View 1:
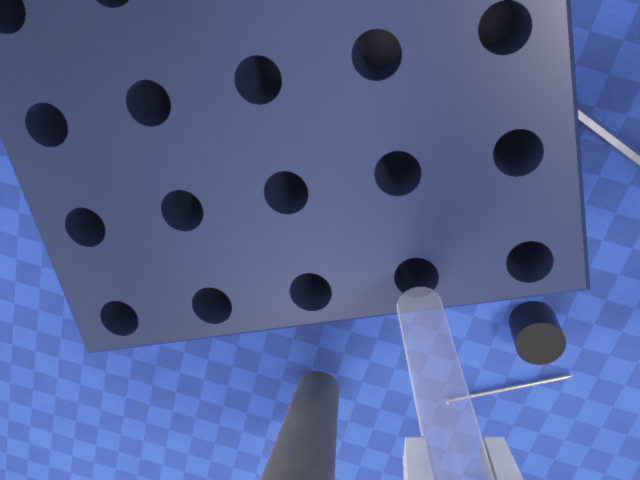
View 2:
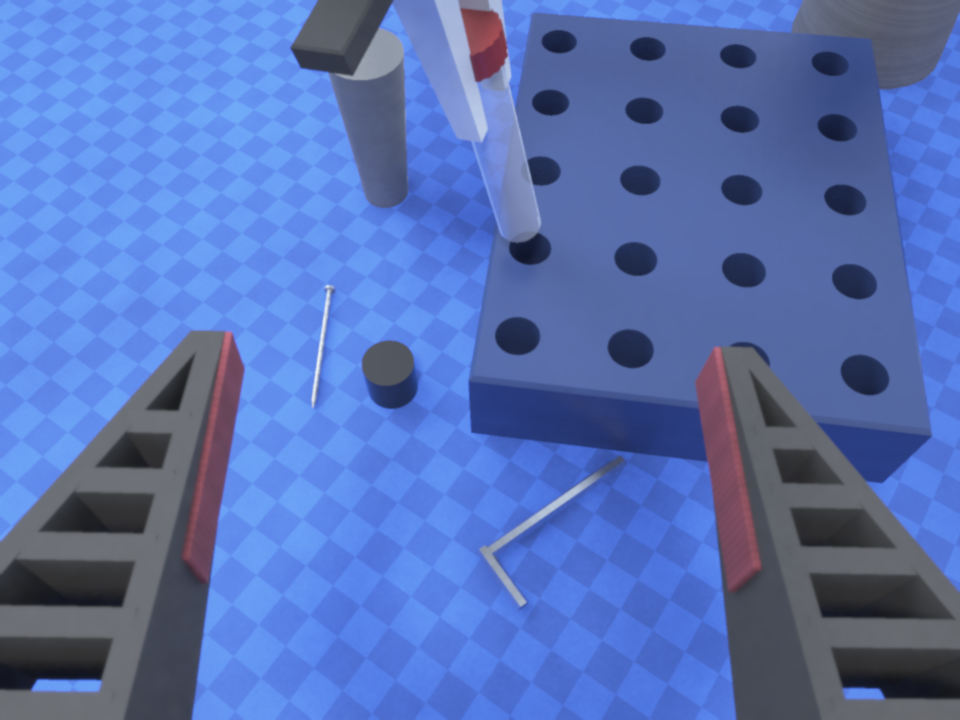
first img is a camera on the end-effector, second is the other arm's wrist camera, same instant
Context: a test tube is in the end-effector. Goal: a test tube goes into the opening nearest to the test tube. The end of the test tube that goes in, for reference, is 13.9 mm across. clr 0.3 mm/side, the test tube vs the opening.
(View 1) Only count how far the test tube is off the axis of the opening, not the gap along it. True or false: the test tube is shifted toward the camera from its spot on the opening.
False
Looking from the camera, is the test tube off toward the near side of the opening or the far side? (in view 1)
Far side
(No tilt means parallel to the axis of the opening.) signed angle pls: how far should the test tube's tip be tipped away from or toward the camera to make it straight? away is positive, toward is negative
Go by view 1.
+9.2°
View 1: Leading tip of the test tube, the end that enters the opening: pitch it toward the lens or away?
Away
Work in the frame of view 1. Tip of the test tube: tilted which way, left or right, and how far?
7.3° to the left
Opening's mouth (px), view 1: (416, 277)
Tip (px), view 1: (418, 303)
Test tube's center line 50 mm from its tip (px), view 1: (449, 428)
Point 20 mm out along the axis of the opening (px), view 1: (417, 307)
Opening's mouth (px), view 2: (530, 247)
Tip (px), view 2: (520, 226)
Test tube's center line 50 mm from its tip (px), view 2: (491, 121)
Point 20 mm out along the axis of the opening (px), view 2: (532, 208)
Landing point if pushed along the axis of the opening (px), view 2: (519, 246)
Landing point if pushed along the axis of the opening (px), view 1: (418, 287)
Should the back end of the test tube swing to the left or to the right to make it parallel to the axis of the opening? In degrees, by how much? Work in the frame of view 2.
Right, 10.4°
